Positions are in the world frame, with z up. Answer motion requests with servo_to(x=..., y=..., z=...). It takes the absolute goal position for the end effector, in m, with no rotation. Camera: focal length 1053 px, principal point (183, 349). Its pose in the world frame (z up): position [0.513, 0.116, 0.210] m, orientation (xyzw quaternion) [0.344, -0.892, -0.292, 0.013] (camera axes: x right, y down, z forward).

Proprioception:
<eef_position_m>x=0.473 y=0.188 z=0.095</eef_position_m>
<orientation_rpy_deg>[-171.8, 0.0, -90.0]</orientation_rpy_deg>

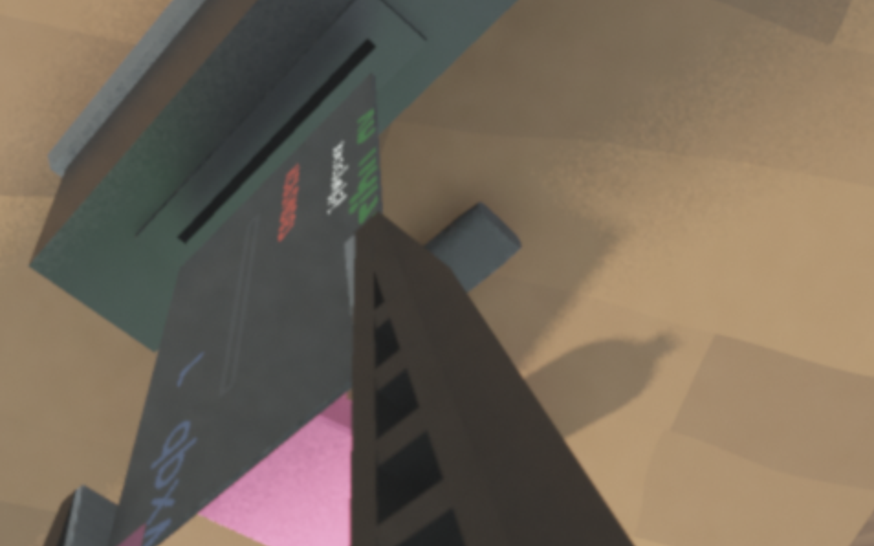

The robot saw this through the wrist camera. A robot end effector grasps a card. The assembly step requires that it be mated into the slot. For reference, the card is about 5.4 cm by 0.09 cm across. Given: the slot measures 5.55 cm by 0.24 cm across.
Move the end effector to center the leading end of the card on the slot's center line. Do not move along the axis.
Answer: servo_to(x=0.474, y=0.187, z=0.095)

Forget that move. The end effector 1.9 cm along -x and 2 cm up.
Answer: servo_to(x=0.454, y=0.188, z=0.115)
